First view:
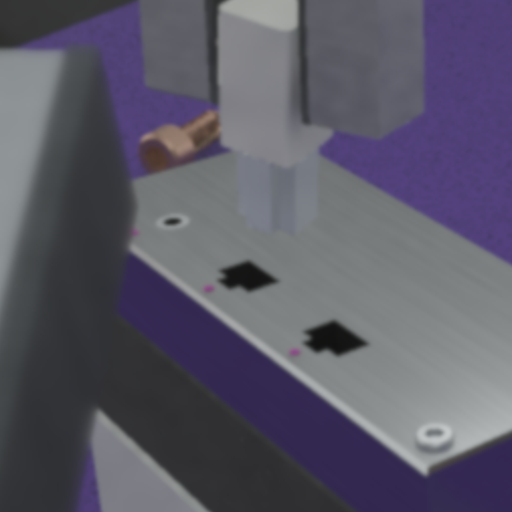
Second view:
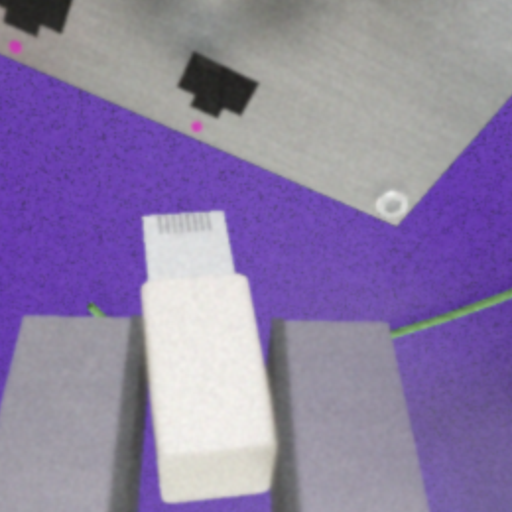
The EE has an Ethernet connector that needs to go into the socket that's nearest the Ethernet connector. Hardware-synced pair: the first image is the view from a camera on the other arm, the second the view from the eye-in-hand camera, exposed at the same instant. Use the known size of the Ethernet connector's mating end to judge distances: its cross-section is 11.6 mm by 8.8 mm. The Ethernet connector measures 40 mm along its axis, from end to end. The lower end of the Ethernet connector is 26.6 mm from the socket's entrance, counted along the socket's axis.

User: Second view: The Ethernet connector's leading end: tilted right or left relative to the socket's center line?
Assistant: left

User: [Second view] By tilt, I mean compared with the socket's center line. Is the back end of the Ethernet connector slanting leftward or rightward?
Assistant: It slants rightward.

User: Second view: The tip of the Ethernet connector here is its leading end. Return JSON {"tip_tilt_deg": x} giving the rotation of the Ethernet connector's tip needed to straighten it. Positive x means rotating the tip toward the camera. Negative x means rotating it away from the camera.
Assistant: {"tip_tilt_deg": -4}

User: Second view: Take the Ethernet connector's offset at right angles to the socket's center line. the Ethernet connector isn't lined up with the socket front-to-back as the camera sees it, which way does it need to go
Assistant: forward, toward the camera

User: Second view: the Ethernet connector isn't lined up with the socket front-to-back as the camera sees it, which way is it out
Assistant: back, away from the camera

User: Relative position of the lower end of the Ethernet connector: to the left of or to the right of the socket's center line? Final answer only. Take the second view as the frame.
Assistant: left

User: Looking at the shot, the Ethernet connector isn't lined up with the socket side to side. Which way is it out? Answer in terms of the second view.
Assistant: Left

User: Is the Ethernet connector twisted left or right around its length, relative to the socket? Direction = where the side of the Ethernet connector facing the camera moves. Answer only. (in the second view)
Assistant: left
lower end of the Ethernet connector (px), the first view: [277, 216]
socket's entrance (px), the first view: [336, 337]
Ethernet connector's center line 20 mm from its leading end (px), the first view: [277, 114]
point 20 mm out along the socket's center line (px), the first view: [328, 237]
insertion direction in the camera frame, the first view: [0.01, 0.91, 0.41]
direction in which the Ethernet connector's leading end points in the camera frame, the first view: [-0.09, 0.84, 0.54]
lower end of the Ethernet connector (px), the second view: [183, 229]
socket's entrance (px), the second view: [218, 85]
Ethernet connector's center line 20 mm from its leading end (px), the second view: [198, 337]
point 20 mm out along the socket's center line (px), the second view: [215, 158]
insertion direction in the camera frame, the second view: [0.01, -0.79, 0.62]
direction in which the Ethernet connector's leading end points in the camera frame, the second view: [-0.14, -0.83, 0.54]
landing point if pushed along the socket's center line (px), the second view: [191, 126]
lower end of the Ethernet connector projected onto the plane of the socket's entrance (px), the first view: [289, 352]

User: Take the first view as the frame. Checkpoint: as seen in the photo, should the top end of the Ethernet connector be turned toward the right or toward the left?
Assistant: left

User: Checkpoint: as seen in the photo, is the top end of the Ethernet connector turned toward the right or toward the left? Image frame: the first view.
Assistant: right
